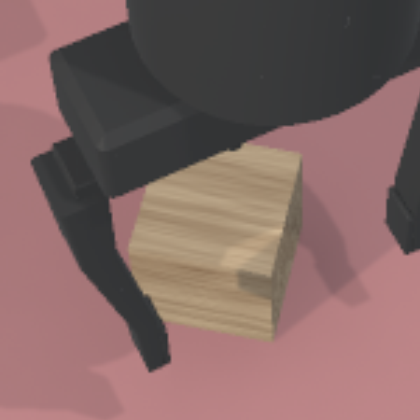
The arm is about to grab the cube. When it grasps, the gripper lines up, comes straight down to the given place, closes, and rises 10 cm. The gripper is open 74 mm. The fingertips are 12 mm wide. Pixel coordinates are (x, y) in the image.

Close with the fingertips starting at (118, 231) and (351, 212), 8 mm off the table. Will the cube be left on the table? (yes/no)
no
